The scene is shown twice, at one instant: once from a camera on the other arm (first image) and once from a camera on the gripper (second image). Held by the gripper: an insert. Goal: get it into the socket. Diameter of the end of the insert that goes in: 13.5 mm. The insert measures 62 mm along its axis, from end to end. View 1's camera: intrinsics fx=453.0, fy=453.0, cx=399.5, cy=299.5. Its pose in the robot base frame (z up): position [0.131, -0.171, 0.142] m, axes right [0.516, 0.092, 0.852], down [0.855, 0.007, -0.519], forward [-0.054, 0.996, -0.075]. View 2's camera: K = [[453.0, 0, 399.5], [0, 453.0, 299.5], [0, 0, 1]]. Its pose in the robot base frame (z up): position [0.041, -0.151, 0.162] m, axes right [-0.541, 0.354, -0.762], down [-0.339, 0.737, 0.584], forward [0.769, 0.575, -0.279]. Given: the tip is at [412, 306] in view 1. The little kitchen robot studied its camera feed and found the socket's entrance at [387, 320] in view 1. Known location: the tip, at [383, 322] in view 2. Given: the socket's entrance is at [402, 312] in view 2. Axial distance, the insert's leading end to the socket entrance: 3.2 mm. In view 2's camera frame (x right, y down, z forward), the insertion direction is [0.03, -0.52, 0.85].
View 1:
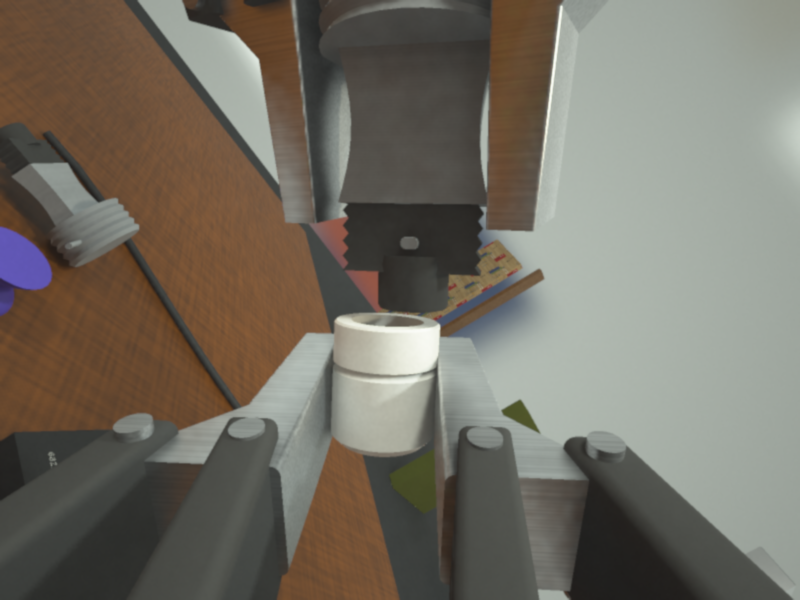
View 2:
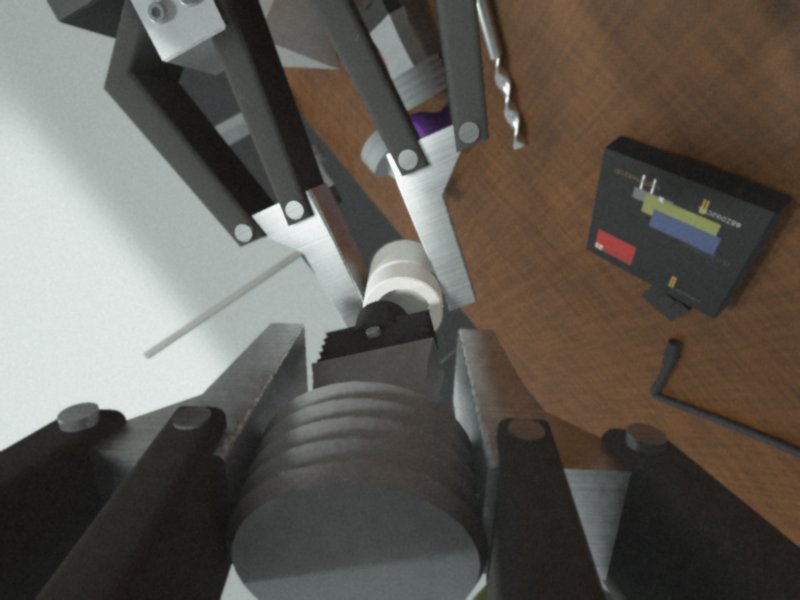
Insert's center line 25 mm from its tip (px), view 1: [416, 173]
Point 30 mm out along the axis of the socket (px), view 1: [395, 164]
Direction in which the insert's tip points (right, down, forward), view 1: [-0.02, 0.99, 0.16]
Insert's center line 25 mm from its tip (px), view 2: [376, 386]
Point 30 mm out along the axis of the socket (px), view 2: [398, 394]
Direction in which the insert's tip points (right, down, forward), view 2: [0.03, -0.48, 0.88]
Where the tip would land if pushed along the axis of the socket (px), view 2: [384, 315]
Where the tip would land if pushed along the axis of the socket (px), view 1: [411, 322]
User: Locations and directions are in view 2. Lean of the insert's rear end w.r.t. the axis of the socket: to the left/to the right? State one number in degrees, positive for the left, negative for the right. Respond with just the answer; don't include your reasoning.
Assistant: 0
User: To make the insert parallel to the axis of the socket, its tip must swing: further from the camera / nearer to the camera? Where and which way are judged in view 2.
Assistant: Nearer
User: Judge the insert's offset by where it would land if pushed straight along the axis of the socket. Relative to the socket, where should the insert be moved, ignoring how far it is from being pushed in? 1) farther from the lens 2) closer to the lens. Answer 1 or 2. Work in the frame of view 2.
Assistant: 2
